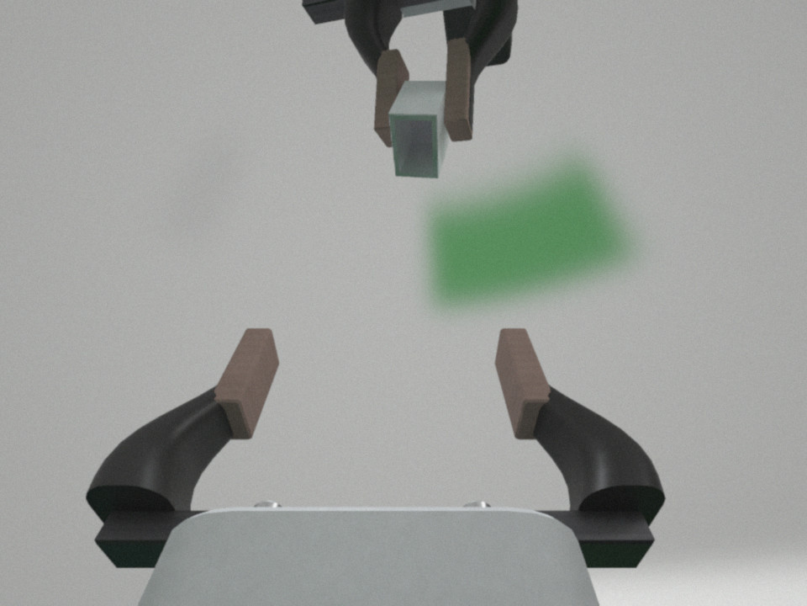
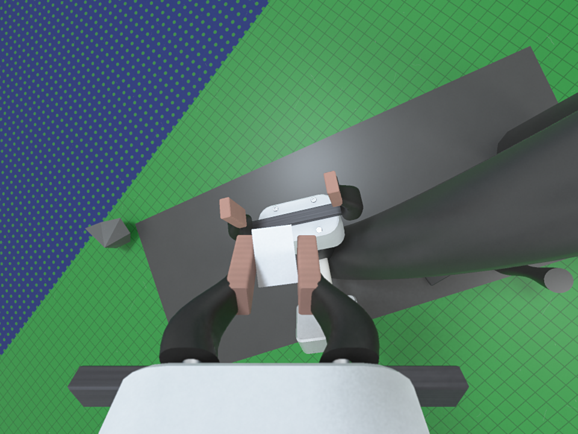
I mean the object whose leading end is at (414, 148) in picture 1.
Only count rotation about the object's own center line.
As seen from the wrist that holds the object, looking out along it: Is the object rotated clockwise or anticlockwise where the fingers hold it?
anticlockwise

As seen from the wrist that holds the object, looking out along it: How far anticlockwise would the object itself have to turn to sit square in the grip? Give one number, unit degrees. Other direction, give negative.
-7.2

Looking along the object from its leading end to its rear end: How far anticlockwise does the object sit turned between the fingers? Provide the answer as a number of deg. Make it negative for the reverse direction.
-7.2

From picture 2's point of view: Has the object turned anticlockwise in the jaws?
yes
